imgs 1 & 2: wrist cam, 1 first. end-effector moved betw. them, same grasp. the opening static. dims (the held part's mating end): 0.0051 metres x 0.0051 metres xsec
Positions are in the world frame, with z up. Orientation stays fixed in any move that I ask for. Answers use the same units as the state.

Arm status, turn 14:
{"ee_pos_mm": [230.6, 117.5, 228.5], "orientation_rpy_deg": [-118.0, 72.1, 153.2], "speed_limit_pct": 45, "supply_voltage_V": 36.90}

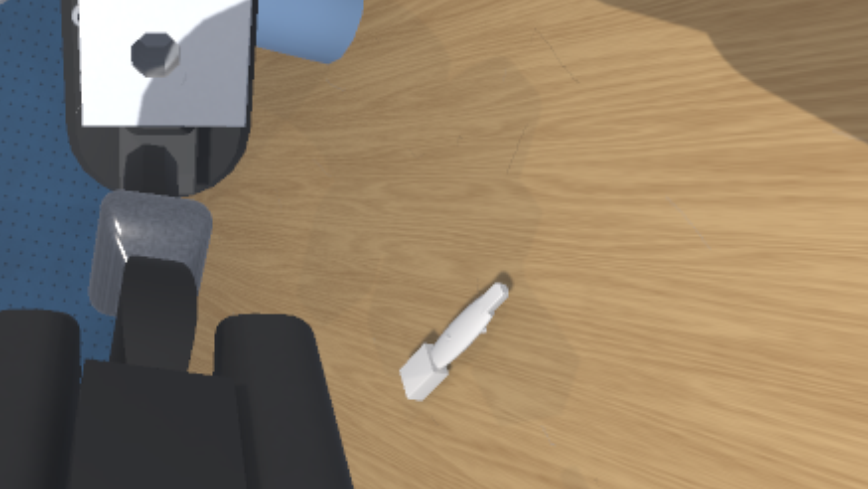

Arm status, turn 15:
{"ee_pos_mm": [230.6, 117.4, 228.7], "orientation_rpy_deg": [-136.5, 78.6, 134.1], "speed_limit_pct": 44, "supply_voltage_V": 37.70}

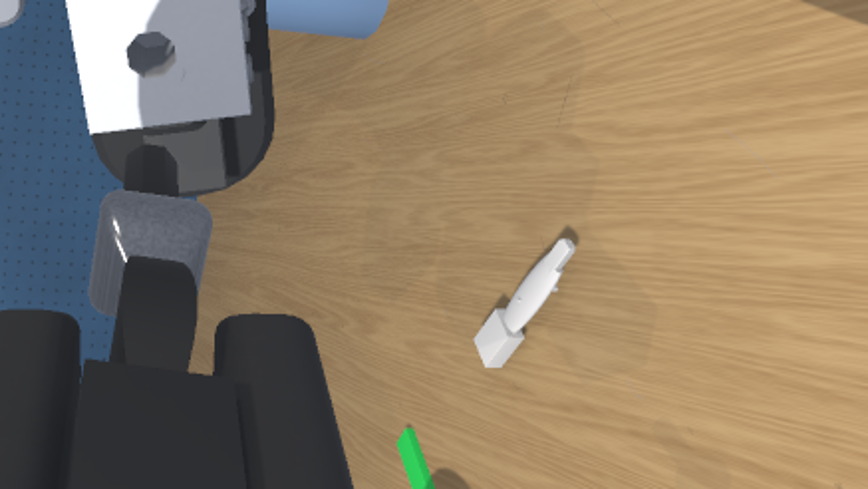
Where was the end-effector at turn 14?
[230.6, 117.5, 228.5]

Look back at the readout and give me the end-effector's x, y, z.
[230.6, 117.4, 228.7]

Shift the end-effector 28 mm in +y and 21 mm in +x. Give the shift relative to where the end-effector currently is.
[21.0, 28.0, 0.0]
